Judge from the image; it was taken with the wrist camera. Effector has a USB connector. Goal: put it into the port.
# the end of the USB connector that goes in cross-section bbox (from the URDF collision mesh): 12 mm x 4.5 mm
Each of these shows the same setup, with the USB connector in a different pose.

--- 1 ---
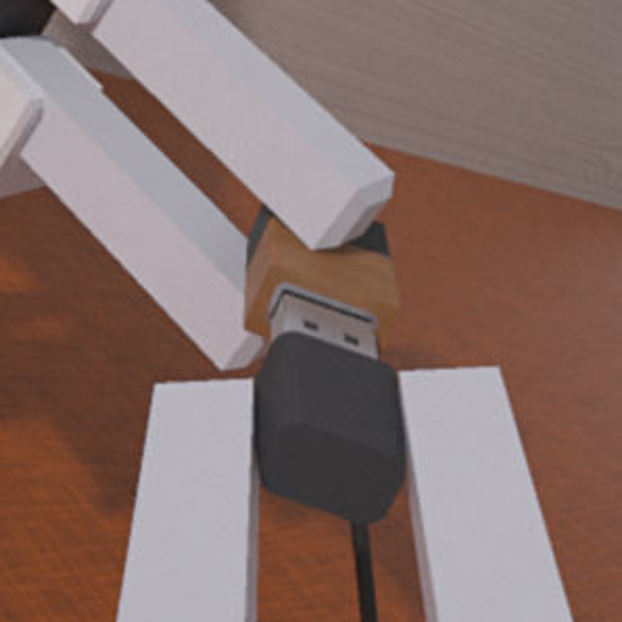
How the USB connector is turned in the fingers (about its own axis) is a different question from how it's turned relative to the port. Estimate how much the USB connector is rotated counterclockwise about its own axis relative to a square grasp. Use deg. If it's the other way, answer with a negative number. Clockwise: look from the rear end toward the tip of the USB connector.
-25

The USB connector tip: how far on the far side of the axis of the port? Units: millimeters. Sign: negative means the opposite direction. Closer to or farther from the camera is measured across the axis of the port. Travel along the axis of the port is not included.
-0.1

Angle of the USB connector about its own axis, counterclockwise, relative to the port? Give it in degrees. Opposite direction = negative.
0

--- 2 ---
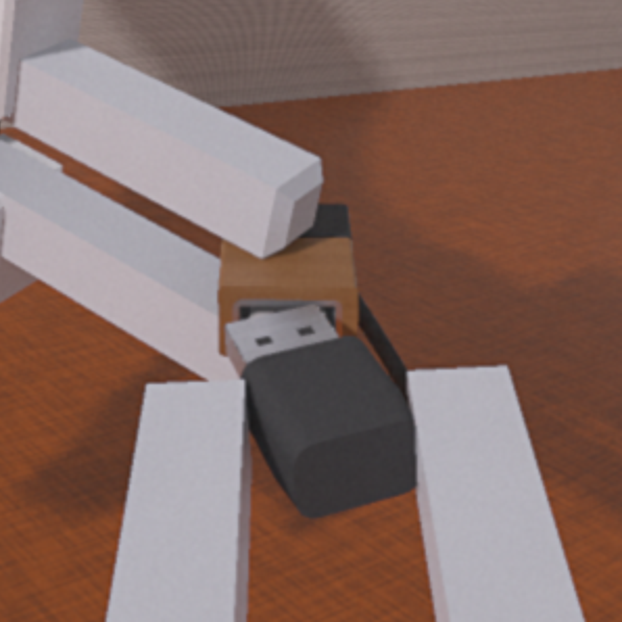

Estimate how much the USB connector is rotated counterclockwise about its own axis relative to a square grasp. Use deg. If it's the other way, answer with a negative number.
0

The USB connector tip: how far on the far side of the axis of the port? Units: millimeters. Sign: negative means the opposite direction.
-1.0

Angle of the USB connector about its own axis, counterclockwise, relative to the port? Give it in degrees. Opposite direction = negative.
4

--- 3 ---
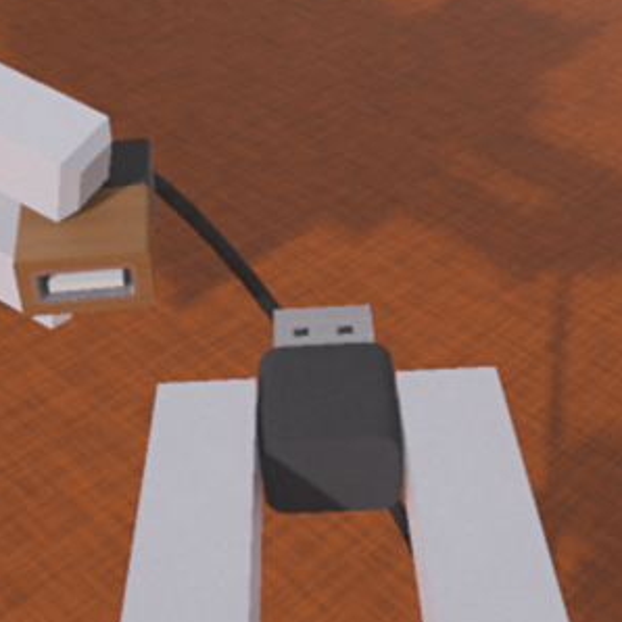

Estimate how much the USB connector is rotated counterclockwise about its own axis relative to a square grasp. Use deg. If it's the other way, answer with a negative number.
0

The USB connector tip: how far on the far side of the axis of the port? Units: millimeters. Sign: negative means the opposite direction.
-1.9

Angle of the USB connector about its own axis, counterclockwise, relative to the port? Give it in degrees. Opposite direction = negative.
1

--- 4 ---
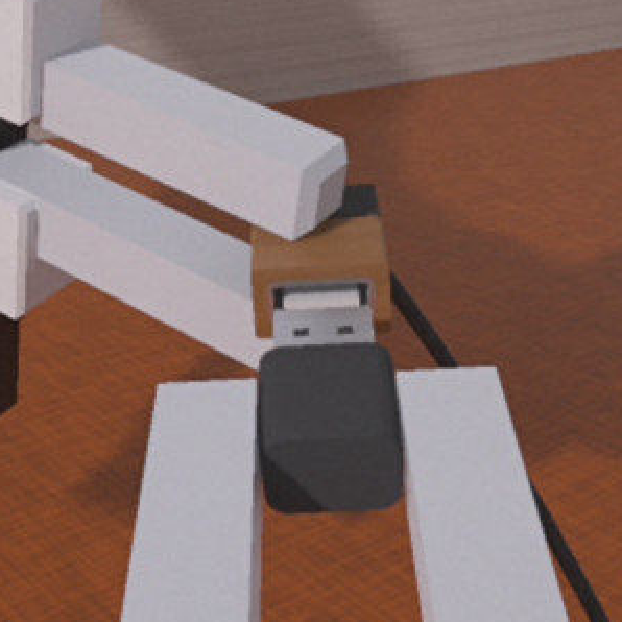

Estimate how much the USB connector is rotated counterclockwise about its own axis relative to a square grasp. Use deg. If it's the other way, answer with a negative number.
0

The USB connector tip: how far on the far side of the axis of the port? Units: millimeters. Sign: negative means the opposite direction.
0.0

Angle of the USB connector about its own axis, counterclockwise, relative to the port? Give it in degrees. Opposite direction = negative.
0

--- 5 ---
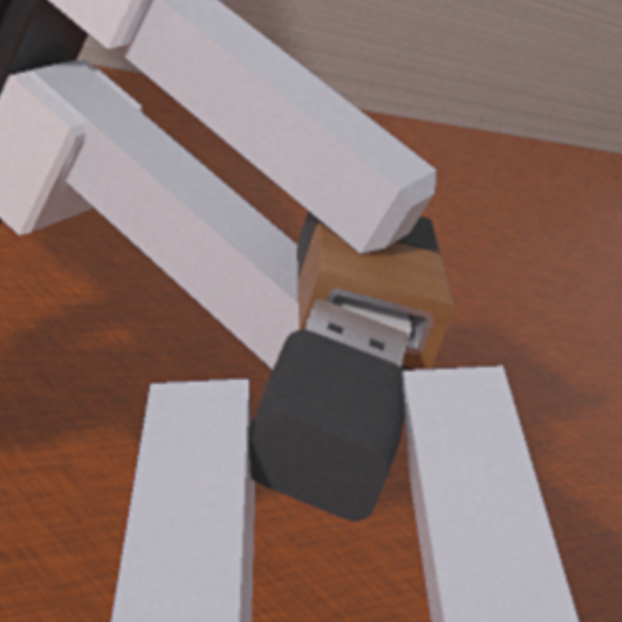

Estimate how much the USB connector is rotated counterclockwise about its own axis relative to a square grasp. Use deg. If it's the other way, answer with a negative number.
-21

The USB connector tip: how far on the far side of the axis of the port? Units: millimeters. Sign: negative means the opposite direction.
-0.7

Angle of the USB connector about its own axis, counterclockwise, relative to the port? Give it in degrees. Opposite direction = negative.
-1

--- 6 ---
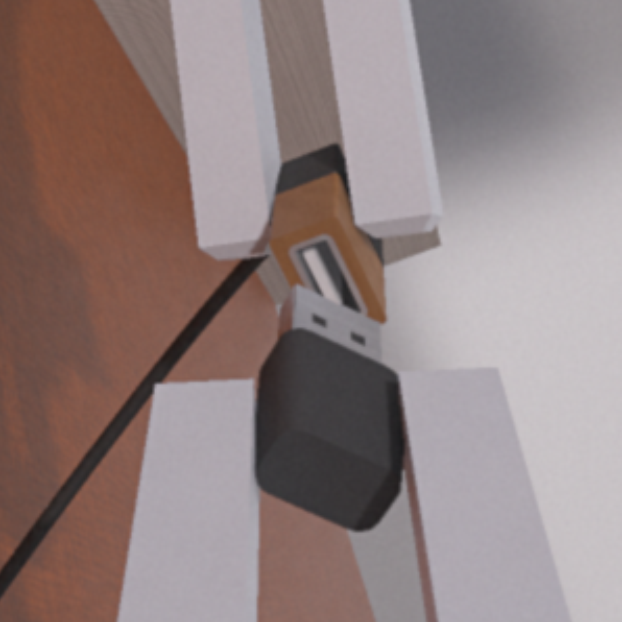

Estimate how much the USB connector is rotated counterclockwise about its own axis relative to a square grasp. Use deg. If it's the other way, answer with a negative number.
-31

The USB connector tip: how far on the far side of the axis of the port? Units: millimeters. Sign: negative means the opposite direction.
-3.3

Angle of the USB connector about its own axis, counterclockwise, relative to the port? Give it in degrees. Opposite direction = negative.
38

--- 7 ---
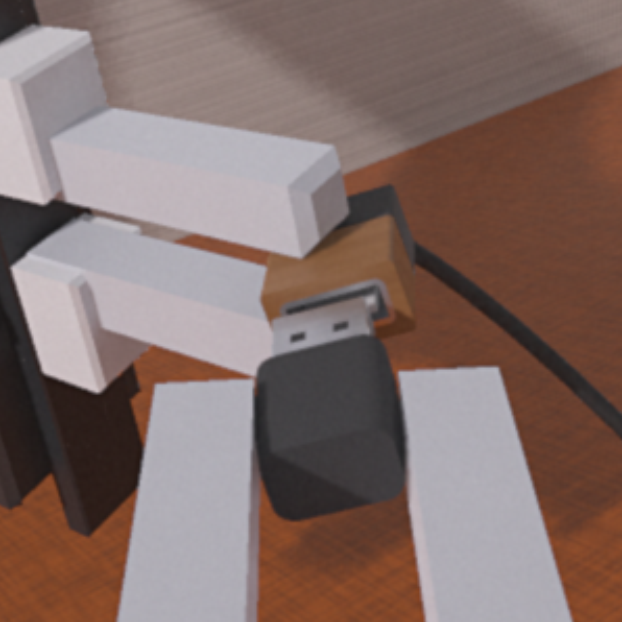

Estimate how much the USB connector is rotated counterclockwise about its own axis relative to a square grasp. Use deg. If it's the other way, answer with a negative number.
13

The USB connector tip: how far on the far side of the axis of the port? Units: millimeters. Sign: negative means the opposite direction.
0.6

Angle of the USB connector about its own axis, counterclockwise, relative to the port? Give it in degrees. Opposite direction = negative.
-3

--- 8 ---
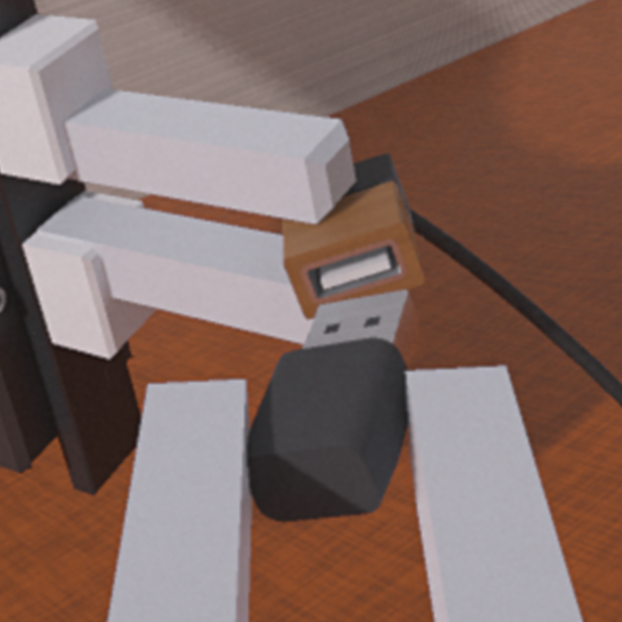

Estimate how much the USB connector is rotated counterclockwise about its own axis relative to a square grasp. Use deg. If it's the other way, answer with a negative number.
20

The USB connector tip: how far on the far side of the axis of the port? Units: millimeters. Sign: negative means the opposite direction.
-4.3

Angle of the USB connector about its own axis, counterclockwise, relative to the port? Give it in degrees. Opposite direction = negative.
3
